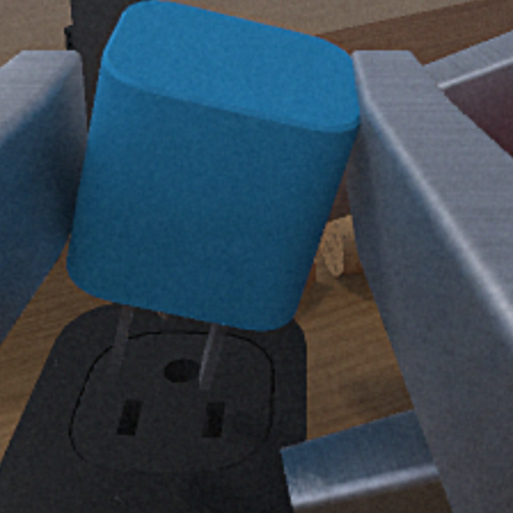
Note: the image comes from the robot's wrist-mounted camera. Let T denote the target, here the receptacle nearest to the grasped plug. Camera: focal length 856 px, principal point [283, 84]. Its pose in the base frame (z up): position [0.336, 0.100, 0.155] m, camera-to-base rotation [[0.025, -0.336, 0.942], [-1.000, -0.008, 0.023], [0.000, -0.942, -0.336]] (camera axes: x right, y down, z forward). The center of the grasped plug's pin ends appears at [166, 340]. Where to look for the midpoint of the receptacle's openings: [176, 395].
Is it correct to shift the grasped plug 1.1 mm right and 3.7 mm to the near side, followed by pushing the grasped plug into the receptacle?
No. That move goes the wrong way. Swing the grasped plug's back end 13° left and 10° to the far side, pivoting on its bottom. Shift the grasped plug 1.1 mm right and 3.7 mm to the far side. Then slide it straight in.
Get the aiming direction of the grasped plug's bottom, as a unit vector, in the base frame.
[0.12, 0.25, -0.96]
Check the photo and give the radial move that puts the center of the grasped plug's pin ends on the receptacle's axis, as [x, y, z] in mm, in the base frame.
[3.9, -0.4, 0.0]
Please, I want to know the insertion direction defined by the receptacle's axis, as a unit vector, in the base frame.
[0.00, 0.00, -1.00]
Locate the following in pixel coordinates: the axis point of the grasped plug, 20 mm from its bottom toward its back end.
[194, 233]
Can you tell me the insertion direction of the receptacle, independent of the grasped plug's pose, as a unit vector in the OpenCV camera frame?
[0.00, 0.94, 0.34]
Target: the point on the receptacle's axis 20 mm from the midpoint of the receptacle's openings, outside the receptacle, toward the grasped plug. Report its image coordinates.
[171, 284]
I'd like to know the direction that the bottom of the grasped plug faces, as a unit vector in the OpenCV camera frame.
[-0.25, 0.86, 0.44]
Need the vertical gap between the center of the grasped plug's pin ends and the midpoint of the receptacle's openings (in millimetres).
13.0 mm
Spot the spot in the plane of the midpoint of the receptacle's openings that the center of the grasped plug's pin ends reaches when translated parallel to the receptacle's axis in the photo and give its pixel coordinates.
[170, 412]
